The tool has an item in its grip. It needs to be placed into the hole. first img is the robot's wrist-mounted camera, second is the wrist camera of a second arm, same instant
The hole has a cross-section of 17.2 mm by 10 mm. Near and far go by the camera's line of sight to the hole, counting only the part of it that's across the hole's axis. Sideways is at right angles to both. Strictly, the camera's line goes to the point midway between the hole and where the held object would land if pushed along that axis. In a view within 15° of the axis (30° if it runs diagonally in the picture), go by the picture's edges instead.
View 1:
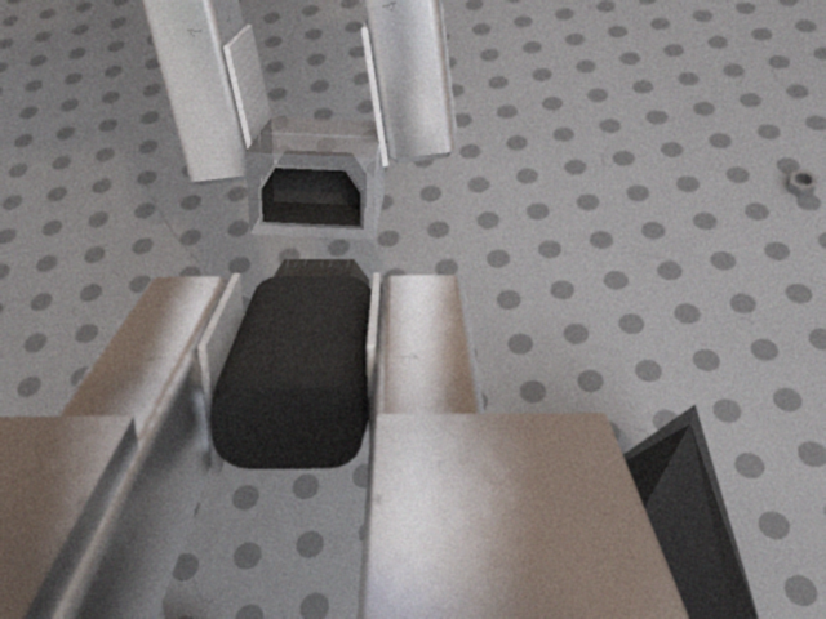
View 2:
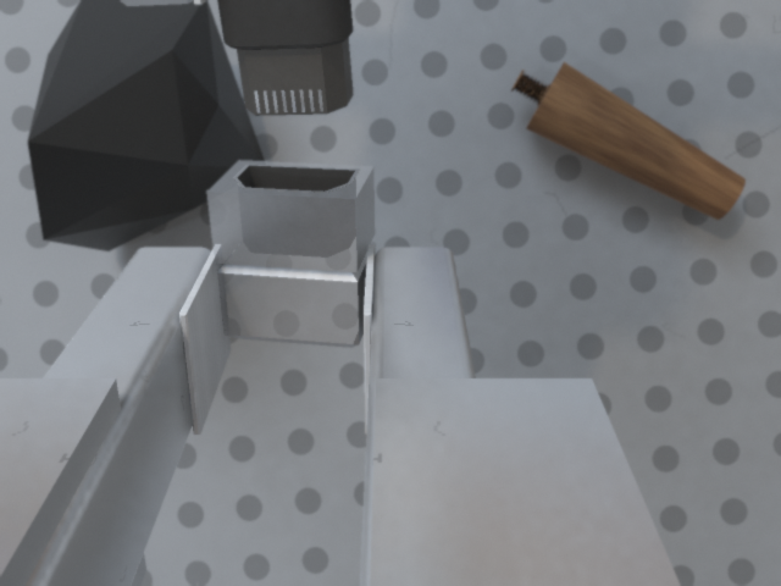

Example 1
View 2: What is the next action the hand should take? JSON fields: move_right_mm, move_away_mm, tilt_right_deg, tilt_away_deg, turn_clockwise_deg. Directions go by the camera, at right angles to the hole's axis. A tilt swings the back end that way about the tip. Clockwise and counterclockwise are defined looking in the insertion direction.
{"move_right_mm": -1.3, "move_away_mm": -13.3, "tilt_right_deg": 3, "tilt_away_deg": 2, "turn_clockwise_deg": 2}
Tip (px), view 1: (320, 285)
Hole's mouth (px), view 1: (311, 196)
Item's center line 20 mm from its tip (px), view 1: (308, 335)
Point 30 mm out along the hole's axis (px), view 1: (280, 267)
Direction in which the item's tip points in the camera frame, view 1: [-0.01, -0.40, 0.91]
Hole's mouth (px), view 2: (293, 178)
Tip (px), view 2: (297, 106)
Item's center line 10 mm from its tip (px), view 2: (290, 43)
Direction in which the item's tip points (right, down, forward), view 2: [0.06, 0.87, 0.49]
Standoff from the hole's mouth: 7.6 mm
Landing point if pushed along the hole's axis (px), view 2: (300, 151)
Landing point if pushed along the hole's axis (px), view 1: (326, 267)
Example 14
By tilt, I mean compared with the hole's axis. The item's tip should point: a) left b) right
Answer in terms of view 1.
b
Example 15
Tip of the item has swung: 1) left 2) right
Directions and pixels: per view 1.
1
